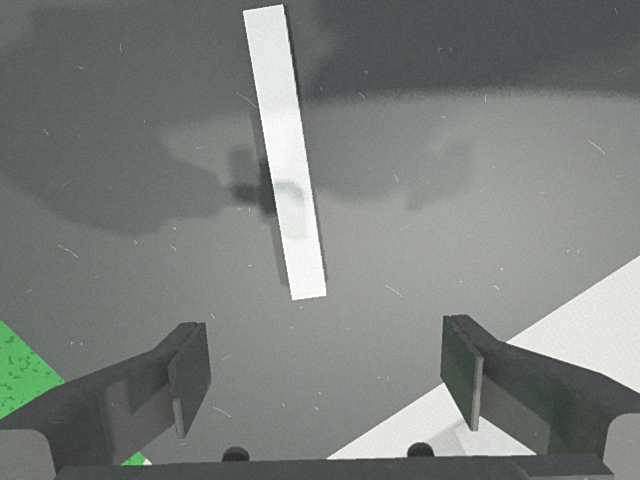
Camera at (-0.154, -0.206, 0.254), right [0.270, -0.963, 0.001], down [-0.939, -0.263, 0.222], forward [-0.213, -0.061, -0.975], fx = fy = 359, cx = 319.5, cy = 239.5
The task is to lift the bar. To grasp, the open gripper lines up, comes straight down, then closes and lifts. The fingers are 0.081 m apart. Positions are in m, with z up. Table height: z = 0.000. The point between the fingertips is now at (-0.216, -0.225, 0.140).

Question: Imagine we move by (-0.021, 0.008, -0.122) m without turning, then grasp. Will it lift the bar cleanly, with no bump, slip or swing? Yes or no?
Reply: Yes

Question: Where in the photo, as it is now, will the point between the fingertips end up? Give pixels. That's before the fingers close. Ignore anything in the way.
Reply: (303, 282)

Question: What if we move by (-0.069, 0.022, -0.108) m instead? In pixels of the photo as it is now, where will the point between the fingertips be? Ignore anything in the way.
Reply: (263, 348)

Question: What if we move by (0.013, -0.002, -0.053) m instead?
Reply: (334, 270)

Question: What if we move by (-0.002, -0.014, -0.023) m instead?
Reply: (354, 331)

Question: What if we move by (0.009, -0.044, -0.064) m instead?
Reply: (409, 291)
